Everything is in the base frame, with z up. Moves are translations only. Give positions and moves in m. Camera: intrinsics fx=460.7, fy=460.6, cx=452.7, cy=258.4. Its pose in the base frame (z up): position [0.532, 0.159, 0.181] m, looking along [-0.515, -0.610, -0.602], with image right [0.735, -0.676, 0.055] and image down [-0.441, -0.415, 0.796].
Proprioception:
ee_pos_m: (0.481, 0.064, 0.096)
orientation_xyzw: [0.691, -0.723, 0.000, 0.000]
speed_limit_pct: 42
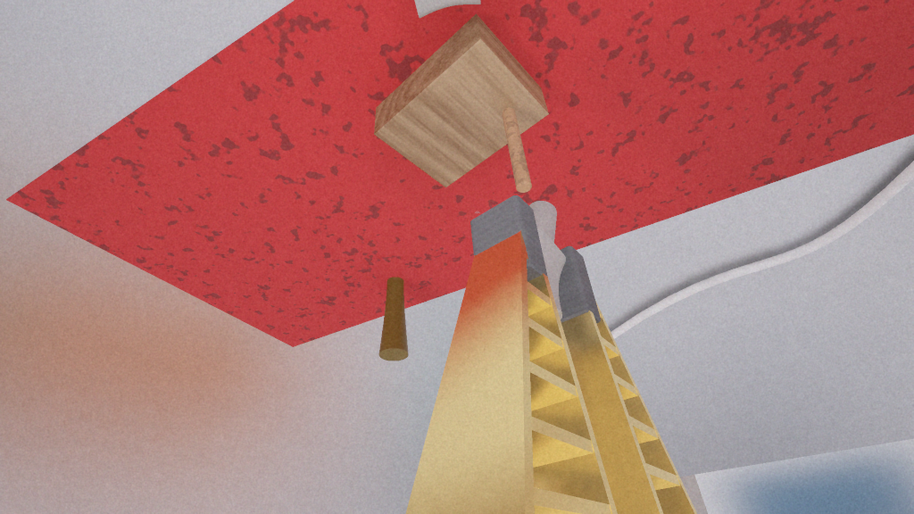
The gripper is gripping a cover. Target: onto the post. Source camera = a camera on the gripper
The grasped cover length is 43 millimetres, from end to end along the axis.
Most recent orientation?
[0.691, -0.723, 0.000, 0.000]
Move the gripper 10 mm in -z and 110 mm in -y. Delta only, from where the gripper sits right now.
(0.000, -0.110, -0.010)
